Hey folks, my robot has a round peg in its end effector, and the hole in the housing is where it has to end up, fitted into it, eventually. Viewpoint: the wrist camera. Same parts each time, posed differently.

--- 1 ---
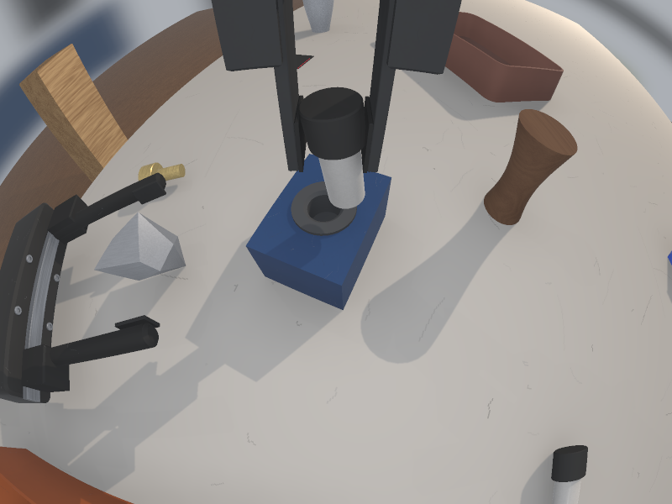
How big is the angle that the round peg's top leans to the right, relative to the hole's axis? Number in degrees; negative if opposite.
-6
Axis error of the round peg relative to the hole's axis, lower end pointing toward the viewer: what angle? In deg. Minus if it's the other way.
0
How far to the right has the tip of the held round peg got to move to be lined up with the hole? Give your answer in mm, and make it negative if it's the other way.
-9.9

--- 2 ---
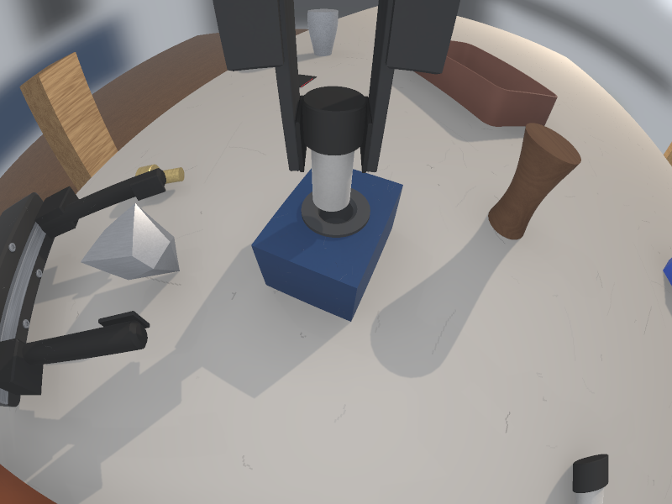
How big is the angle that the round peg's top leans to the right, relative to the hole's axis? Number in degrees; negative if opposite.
1
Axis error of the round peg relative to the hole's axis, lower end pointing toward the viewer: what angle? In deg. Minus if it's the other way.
-1
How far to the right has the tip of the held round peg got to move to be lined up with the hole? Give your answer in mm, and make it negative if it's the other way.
1.9

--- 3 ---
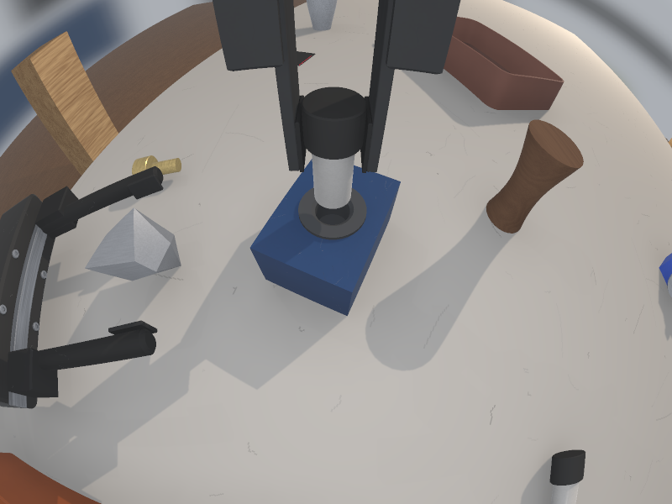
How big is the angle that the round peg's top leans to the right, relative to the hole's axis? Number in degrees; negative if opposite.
0
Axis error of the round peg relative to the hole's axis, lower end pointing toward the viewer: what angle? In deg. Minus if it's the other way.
0
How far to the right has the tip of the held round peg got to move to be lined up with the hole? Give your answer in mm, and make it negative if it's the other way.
0.0

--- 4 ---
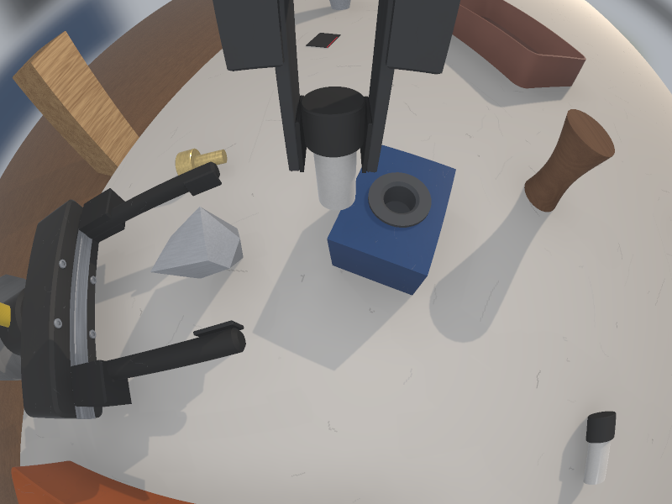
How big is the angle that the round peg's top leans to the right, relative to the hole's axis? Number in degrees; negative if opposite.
0
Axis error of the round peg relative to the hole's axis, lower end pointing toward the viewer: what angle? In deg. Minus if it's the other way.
9
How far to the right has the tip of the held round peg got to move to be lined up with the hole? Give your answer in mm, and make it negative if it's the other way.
26.5
